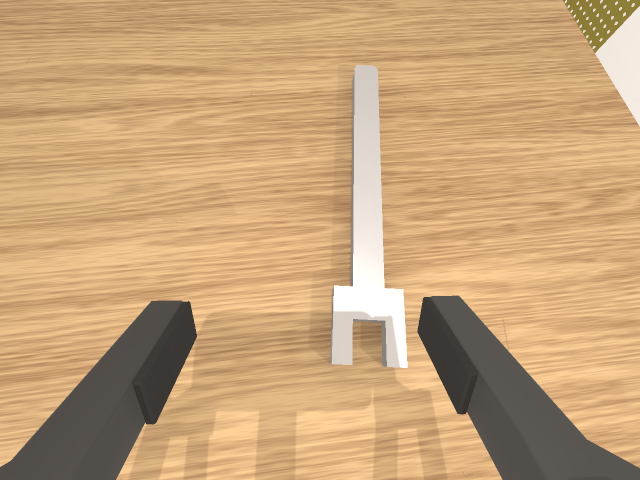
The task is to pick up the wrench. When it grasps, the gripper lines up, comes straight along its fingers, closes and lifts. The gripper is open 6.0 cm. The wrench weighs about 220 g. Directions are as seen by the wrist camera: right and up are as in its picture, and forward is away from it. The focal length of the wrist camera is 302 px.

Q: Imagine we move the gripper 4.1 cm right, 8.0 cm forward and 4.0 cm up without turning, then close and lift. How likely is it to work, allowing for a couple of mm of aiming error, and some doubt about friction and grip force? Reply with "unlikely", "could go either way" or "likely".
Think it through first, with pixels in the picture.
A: Open fingertips: [335, 204] and [446, 203]
Their height above the table: 0.9 cm
Way in: clear.
The fingers overlap it by 0.6 cm from their tips.
Width at the pads: 1.4 cm
Once gripped, the pads press on it head-on.
Weight: about 220 g
Center of mass: [366, 203]
The pads can hold that.
Answer: likely
